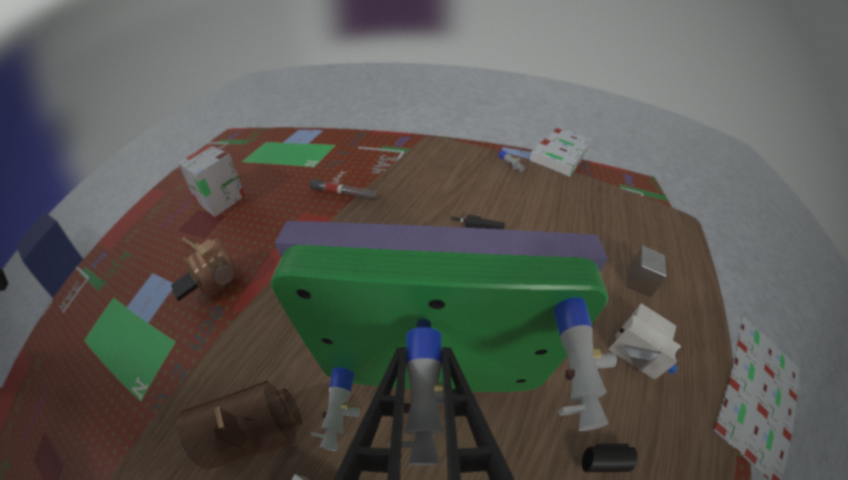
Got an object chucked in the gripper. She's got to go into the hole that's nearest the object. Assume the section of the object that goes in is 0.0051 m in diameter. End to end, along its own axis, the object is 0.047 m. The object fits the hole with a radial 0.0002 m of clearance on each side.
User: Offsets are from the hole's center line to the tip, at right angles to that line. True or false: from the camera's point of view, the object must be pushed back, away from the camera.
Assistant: False
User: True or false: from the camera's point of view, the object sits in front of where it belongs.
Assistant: False
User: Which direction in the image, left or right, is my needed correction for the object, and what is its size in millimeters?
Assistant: Right, 3.8 mm
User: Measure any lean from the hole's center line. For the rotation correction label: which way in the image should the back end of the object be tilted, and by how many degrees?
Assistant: Left, 4°
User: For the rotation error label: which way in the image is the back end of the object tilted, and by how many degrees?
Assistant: Right, 4°
